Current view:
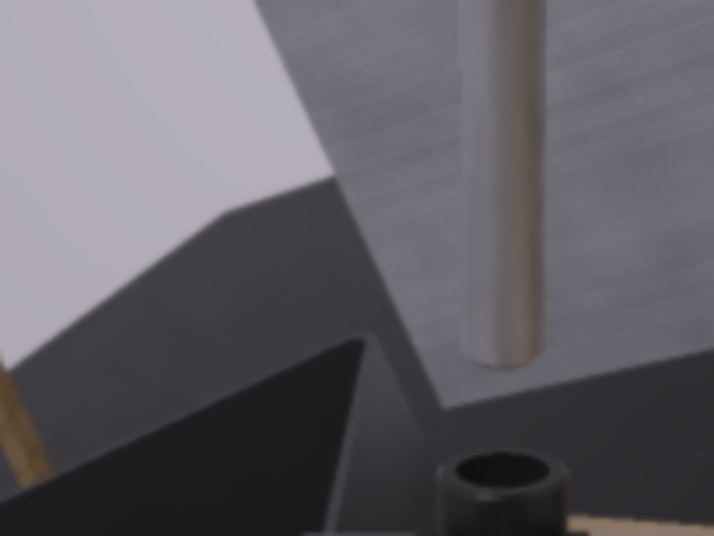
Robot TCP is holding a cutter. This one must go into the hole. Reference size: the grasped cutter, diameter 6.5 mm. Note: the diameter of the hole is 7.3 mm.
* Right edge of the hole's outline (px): [550, 469]
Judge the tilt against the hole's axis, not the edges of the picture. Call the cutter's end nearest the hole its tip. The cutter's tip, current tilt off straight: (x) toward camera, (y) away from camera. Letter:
y
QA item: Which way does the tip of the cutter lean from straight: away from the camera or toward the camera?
The tip leans 10° away from the camera.
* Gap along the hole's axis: 8.8 mm
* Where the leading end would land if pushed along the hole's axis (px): [502, 469]
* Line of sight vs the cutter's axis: 64 degrees
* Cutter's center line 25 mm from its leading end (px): [502, 37]
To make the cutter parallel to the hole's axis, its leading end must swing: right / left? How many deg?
0 degrees
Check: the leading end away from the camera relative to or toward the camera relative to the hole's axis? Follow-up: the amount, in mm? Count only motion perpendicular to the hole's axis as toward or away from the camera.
Away, 0.1 mm
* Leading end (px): [502, 354]
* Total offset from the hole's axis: 0.1 mm
